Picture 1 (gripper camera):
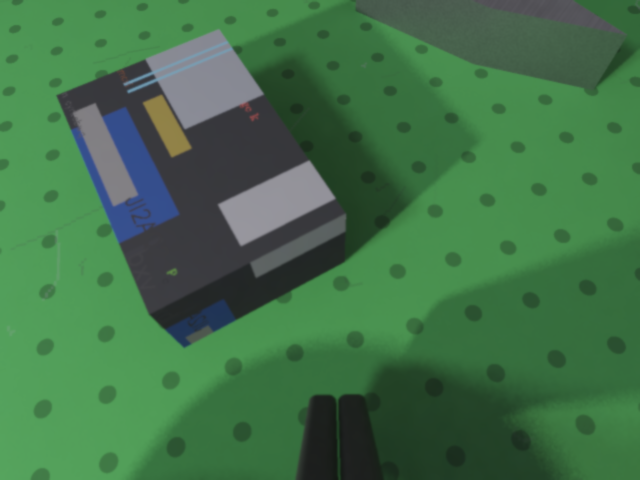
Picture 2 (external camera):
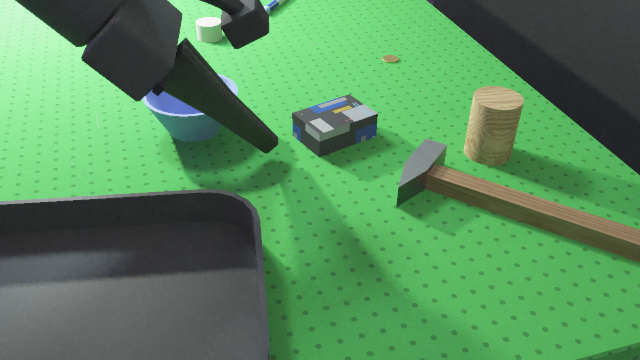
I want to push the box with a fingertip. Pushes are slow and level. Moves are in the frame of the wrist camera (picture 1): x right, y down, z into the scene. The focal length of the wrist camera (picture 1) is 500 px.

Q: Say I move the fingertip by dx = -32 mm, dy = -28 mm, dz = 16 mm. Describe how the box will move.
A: It slides, and turns clockwise by about 10° (seen from above).
